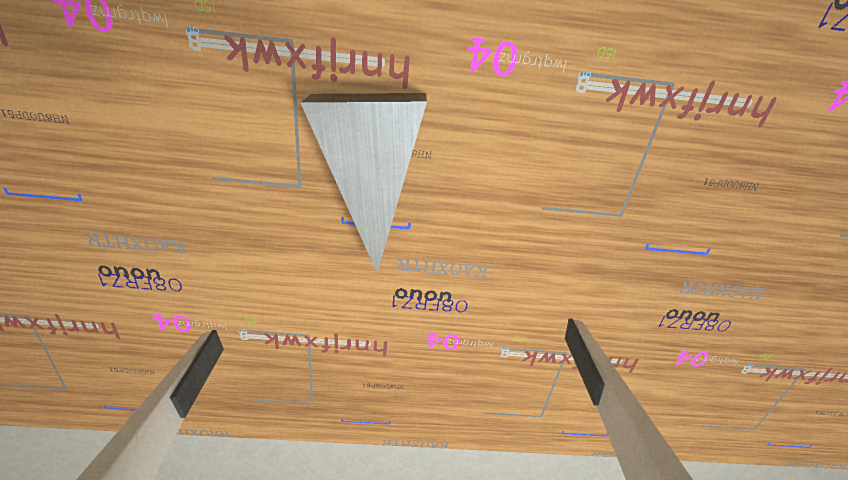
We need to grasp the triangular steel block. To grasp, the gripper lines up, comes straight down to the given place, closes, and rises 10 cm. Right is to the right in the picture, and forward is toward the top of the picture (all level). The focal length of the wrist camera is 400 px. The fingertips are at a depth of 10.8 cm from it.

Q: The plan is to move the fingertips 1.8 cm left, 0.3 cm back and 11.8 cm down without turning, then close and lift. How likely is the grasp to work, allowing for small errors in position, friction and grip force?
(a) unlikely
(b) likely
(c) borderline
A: c
